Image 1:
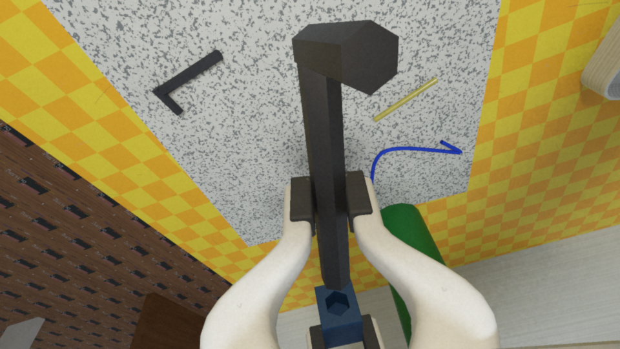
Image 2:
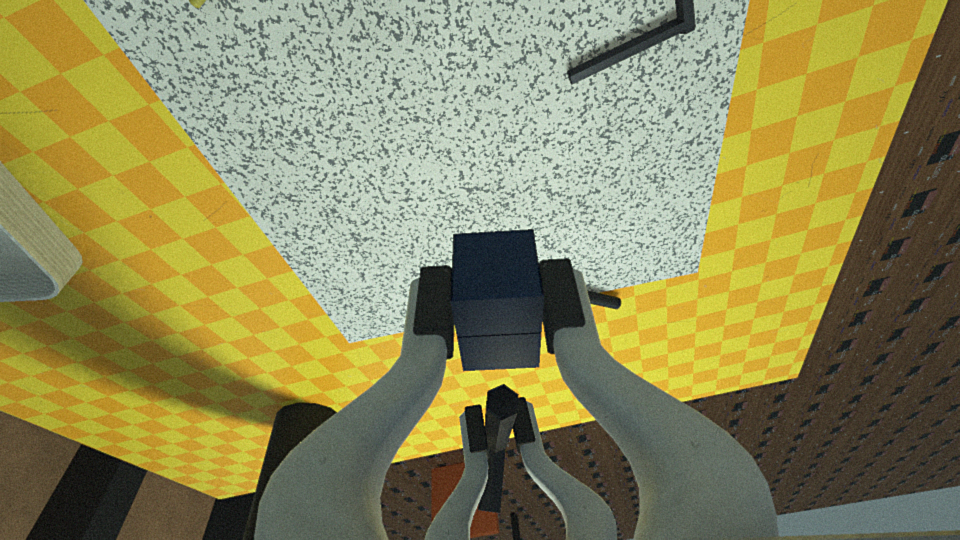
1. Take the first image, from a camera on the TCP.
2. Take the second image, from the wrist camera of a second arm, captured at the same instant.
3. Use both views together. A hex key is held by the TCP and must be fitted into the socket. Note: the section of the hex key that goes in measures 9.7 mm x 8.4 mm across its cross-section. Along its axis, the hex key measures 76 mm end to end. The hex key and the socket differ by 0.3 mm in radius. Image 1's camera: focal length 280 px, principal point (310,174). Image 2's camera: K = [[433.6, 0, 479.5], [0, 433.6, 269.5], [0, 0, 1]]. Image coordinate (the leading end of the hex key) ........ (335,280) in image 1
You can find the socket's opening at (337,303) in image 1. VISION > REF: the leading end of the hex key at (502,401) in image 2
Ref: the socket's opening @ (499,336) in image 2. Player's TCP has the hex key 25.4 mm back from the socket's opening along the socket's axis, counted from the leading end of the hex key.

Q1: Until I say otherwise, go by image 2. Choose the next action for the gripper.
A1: Tilt the hex key's rear end 3 deg right and 14 deg toward the camera, pivoting on its tip. Turn it 8 deg clockwise, as seen from its rear end. Shift the hex key 0.0030 m away from the camera. Then slide it straight in.
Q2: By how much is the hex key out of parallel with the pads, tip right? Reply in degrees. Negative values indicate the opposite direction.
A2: 1
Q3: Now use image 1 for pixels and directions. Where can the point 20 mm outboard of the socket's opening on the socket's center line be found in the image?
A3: (334,279)
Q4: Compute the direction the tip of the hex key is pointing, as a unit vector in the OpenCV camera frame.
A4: [0.10, 0.87, 0.48]
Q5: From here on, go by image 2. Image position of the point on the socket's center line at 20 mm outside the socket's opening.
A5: (501,380)
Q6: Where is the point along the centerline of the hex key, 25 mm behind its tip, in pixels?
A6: (499,419)
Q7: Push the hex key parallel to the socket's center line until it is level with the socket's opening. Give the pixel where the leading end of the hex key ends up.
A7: (499,347)
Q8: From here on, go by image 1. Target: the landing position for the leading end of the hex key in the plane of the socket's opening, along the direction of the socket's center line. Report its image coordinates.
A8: (339,310)
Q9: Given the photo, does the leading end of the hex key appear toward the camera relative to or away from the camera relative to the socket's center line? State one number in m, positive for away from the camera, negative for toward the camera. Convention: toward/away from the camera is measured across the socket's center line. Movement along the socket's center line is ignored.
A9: -0.0029
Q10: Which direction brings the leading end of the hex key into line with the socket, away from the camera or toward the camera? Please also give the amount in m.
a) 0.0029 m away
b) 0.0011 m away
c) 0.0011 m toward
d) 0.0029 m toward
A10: a
